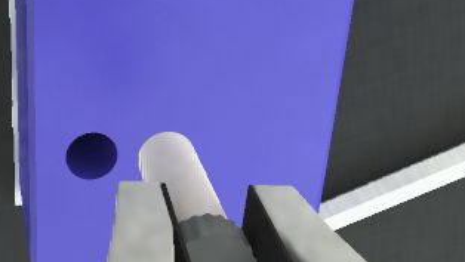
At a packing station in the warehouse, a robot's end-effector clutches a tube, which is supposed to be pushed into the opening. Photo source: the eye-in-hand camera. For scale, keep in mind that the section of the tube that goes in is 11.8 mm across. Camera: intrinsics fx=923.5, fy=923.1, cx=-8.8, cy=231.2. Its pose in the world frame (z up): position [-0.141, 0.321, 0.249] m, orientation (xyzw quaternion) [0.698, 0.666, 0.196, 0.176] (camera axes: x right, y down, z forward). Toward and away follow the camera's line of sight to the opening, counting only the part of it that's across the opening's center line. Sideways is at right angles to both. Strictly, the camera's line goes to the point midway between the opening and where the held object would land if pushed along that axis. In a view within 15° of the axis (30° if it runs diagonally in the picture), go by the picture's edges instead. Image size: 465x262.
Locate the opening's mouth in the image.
(91, 156)
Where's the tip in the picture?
(165, 156)
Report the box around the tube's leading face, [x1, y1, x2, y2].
[140, 132, 190, 179]
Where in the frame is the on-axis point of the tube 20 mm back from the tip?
(182, 198)
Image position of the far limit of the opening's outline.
(100, 177)
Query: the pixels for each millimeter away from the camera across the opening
3.7
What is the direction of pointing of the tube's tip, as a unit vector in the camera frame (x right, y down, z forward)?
[0.01, -0.47, 0.88]
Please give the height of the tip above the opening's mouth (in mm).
25.5
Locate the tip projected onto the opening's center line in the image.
(107, 207)
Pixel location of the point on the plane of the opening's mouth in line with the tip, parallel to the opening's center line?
(143, 108)
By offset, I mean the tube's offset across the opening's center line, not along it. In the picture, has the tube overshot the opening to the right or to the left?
It has overshot to the right.
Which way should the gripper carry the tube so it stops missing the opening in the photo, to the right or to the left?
It should carry it to the left.
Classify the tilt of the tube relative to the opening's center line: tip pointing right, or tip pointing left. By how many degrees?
2° right
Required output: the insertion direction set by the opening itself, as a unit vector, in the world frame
[0.00, 0.00, -1.00]
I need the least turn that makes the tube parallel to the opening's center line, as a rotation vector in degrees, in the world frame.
[-3, 2, 0]
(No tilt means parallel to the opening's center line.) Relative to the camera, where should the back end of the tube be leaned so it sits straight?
Away from the camera
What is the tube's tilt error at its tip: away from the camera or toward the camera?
The tip is off by 3° away from the camera.
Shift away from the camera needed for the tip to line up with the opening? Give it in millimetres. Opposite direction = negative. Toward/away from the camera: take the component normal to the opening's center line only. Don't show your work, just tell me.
6.8
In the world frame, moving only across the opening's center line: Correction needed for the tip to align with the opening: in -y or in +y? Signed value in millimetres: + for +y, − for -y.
-11.9
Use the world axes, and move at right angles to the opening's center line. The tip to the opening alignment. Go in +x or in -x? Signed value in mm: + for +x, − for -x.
11.7
